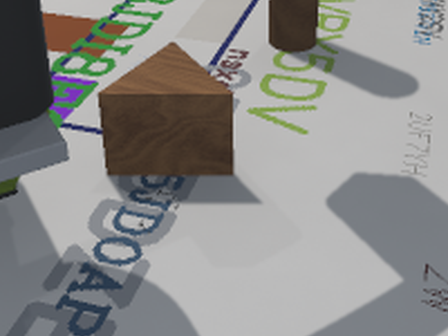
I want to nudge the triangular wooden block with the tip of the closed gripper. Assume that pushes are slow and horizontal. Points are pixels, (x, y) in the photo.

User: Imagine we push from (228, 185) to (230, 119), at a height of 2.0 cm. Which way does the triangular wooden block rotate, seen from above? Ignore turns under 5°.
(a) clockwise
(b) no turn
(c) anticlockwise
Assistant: c
